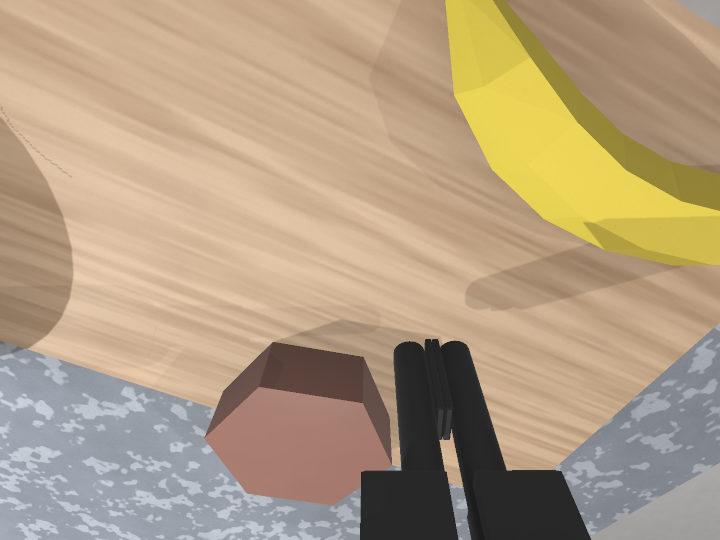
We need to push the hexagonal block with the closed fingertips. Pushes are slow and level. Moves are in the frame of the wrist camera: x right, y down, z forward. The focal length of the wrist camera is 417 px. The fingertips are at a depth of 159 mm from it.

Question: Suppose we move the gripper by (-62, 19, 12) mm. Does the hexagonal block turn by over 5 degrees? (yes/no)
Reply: yes

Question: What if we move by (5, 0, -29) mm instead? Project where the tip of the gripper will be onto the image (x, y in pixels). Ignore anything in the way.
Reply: (462, 372)

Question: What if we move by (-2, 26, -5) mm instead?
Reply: (427, 425)

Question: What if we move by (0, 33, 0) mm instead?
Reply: (430, 439)

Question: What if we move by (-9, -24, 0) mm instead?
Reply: (408, 289)

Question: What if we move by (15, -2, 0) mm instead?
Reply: (468, 348)
